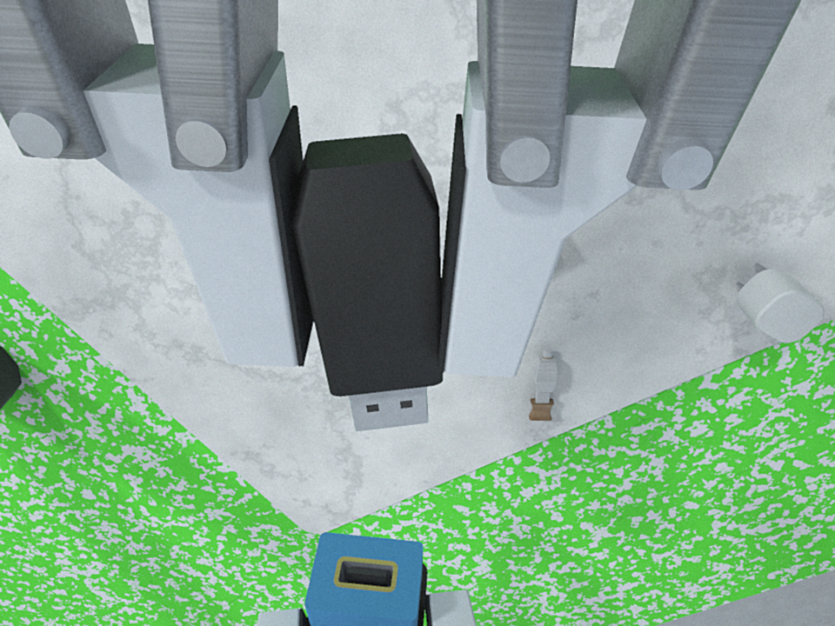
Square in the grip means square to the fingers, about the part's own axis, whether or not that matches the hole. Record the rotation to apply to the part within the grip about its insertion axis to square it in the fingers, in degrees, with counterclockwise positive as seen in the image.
-7.8°
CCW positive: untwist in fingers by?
-7.8°
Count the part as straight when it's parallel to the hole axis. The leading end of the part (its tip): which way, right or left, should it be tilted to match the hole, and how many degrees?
Left, 3.3°
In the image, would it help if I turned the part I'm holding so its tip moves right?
No
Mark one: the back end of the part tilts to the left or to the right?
left
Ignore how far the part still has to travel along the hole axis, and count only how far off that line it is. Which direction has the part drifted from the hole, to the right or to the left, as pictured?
It has drifted to the right.
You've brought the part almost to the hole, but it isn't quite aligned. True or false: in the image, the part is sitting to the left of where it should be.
False
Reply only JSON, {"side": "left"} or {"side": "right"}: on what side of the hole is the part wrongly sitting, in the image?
{"side": "right"}
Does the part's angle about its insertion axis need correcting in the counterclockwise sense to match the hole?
No.
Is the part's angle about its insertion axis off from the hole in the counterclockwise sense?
Yes.
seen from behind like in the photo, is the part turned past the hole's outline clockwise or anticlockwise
anticlockwise
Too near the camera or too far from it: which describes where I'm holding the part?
Too near the camera.
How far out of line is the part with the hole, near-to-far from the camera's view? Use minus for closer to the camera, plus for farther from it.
-1.9 mm
